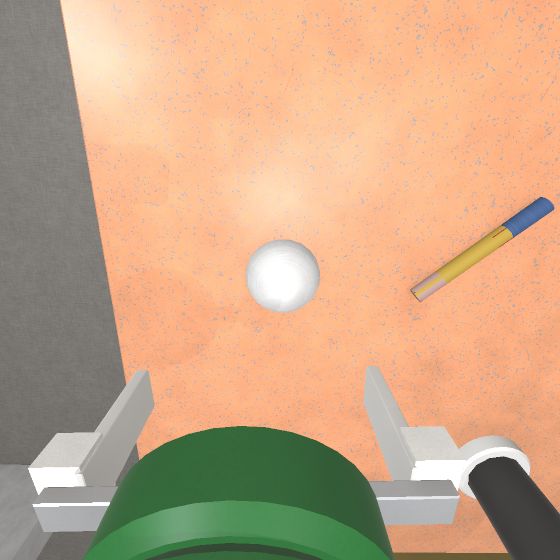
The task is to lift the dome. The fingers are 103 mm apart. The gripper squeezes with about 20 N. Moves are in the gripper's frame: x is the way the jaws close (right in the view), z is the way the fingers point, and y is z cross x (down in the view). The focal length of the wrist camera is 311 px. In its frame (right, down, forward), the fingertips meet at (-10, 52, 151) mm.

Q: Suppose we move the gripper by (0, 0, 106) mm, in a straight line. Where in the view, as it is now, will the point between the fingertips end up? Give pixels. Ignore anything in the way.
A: (265, 299)

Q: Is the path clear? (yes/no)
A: yes

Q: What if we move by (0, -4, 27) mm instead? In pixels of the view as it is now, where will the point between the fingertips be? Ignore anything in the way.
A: (260, 348)

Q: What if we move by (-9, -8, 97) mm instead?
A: (252, 294)

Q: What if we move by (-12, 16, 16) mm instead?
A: (239, 392)

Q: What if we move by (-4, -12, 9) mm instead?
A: (249, 354)
